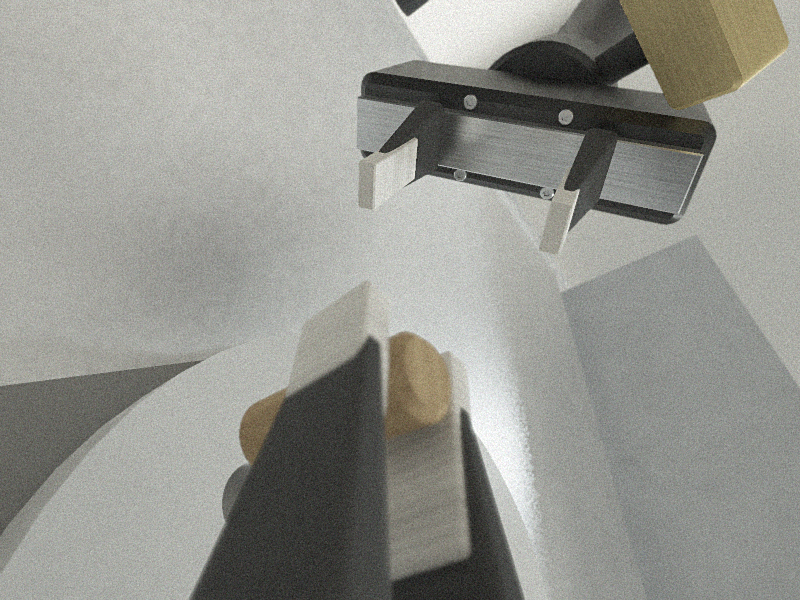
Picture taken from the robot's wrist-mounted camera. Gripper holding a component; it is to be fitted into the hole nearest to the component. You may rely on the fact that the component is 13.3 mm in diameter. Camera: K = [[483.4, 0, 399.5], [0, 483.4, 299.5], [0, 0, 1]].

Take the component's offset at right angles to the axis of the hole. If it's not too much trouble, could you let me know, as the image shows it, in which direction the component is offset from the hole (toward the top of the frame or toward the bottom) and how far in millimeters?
Toward the top of the frame, 11 mm
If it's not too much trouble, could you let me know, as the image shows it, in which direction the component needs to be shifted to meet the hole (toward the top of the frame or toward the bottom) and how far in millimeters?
Toward the bottom of the frame, 11 mm
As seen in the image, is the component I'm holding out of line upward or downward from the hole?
upward
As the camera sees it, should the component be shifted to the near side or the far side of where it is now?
the far side
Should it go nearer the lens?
No
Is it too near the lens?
Yes
